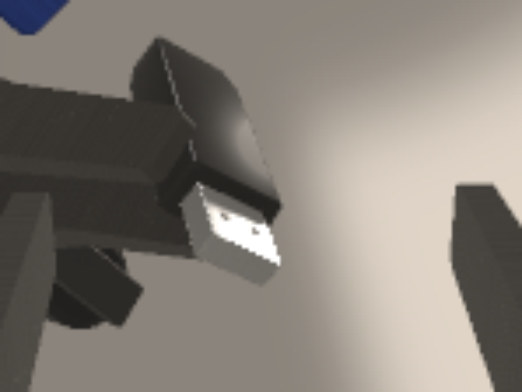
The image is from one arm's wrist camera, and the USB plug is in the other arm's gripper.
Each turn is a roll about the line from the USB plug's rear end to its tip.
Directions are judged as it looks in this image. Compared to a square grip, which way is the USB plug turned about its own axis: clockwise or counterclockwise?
counterclockwise
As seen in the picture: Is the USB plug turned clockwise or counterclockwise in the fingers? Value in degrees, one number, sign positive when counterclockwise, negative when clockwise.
16
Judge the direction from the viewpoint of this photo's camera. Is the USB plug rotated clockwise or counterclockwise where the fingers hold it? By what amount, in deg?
counterclockwise, 16°
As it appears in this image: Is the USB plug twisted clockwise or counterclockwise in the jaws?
counterclockwise
